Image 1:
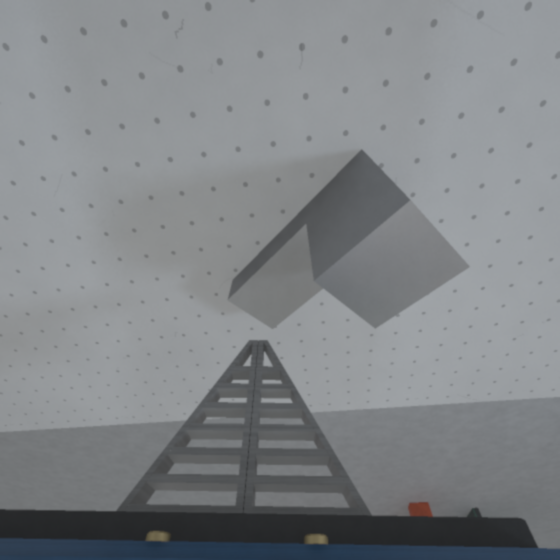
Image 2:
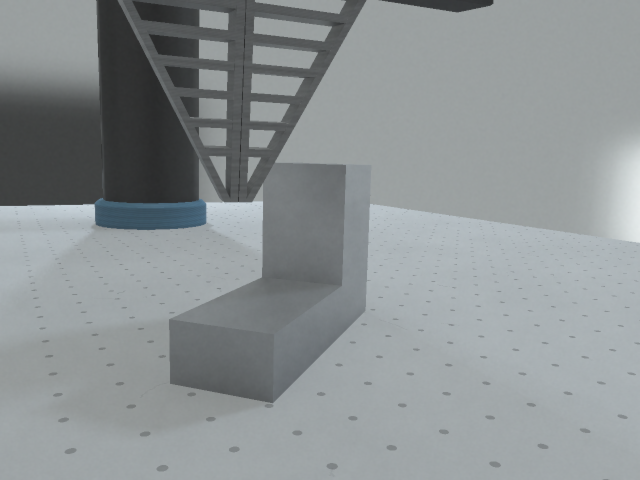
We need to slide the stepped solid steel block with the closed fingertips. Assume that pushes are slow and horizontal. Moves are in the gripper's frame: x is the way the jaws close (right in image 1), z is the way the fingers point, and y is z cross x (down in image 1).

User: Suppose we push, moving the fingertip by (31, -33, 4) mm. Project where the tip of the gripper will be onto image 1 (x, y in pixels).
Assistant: (348, 274)

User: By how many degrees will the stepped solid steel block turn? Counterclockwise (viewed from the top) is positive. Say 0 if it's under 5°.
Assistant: 0

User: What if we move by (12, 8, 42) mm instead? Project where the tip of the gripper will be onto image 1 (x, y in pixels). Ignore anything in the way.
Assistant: (287, 286)

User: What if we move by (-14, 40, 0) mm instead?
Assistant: (235, 394)

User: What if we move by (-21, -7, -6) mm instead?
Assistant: (199, 346)

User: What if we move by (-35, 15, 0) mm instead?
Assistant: (179, 364)
